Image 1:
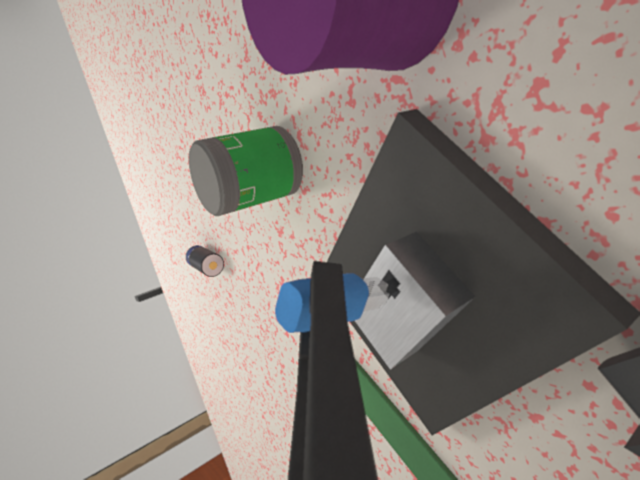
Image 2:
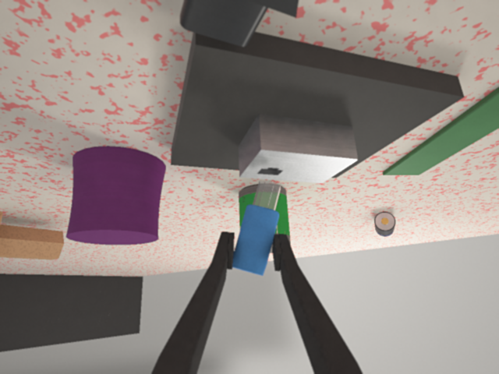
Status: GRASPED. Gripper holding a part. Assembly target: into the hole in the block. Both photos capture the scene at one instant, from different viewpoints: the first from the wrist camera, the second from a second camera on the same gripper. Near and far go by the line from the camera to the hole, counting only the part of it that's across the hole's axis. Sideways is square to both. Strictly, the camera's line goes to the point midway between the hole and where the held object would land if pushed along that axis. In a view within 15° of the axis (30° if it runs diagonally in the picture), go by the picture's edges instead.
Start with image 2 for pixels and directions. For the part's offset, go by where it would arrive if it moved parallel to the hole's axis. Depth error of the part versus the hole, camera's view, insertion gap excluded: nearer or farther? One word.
nearer
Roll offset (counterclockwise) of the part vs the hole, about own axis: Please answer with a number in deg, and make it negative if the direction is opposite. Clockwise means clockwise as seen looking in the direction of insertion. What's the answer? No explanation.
23
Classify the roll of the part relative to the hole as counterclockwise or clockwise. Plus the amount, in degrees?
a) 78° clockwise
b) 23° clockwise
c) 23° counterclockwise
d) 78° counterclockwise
c
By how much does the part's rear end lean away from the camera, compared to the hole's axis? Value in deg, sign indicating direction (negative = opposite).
1
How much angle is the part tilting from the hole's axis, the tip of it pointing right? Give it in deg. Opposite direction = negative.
18
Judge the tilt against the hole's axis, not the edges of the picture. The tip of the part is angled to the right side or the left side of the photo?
It is angled to the right side.
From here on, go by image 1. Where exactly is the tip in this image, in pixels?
(378, 292)
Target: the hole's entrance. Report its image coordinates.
(388, 284)
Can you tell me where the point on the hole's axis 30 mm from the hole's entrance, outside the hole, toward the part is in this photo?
(336, 311)
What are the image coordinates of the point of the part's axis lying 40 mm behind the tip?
(305, 304)
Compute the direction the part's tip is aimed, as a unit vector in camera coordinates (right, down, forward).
[0.75, -0.02, 0.66]
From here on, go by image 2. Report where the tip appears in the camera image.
(270, 184)
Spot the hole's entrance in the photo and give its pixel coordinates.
(270, 172)
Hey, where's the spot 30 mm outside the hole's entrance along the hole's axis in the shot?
(273, 224)
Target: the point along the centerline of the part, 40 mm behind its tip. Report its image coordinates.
(251, 255)
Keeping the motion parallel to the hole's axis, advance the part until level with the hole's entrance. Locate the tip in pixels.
(269, 171)
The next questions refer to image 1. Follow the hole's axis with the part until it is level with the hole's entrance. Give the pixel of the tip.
(391, 285)
